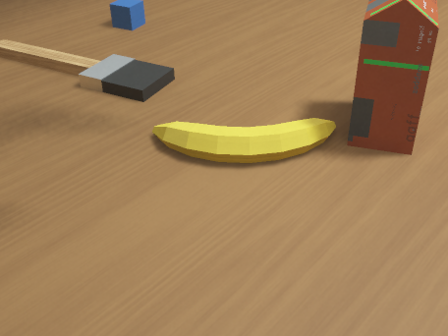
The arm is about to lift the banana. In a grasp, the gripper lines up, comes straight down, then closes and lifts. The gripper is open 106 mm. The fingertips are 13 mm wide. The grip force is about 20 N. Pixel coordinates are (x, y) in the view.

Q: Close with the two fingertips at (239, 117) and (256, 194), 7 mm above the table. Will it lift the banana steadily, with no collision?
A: Yes.
